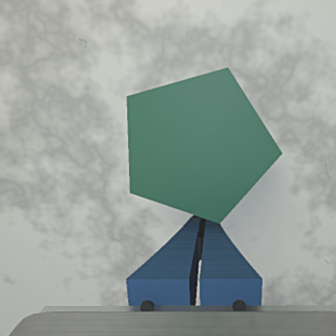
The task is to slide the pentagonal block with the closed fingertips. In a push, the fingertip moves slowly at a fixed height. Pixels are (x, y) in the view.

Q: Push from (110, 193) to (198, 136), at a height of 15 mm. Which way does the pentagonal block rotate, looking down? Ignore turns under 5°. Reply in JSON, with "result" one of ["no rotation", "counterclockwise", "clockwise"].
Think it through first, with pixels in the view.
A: In the view, it goes mostly right.
The center of mass is at (200, 138).
The push's line passes through the center of mass.
Pushing right, through the center of mass, slides it with almost no turn.
Answer: {"result": "no rotation"}
